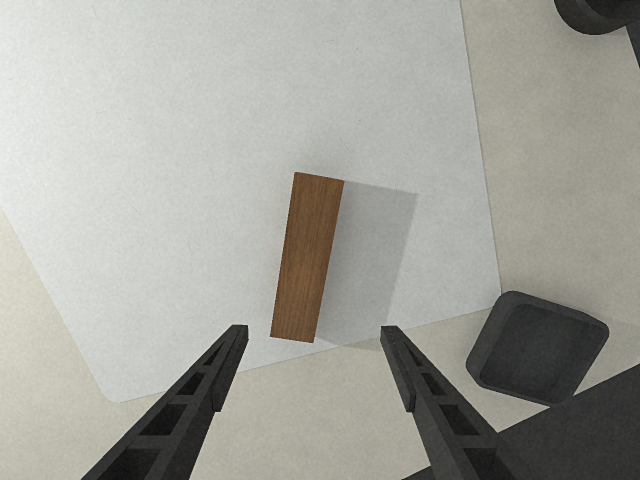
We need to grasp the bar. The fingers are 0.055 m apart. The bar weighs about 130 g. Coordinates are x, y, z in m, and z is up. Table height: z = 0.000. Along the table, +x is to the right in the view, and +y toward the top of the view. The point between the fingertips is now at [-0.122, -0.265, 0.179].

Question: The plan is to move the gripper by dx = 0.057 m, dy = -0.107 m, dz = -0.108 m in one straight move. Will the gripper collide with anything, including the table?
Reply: No
